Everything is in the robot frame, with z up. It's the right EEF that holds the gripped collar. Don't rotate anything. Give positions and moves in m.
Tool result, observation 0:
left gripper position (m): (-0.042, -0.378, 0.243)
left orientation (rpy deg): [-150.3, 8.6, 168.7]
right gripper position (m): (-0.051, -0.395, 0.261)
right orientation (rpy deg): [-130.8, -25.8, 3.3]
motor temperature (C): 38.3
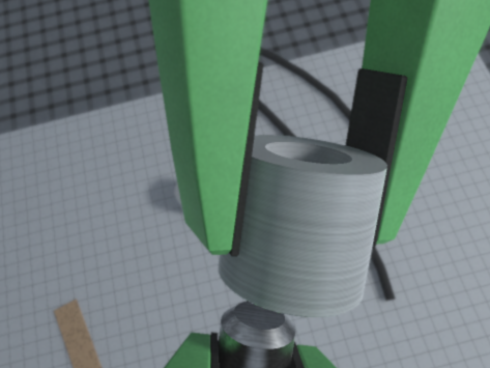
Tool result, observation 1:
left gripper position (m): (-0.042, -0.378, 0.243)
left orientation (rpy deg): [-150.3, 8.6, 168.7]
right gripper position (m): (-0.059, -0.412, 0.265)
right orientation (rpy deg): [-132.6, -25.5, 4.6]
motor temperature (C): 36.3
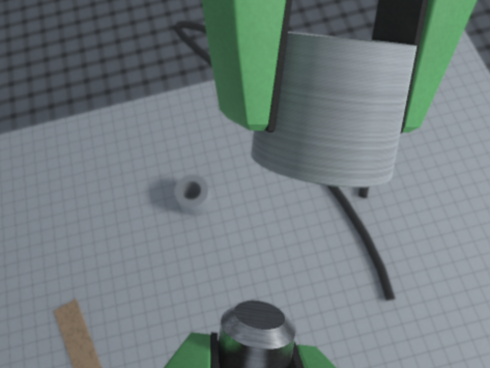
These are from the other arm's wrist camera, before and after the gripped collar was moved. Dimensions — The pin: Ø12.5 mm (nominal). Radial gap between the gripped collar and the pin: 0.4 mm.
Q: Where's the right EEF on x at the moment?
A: -0.059
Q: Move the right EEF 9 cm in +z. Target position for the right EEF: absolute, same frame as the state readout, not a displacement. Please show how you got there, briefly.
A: Now at (-0.059, -0.412, 0.265)
Move by (0.000, 0.000, 0.090)
x: -0.059 + 0.000 = -0.059
y: -0.412 + 0.000 = -0.412
z: 0.265 + 0.090 = 0.355
Answer: (-0.059, -0.412, 0.355)
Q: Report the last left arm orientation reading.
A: [-150.3, 8.6, 168.7]
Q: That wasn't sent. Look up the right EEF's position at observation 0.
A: (-0.051, -0.395, 0.261)
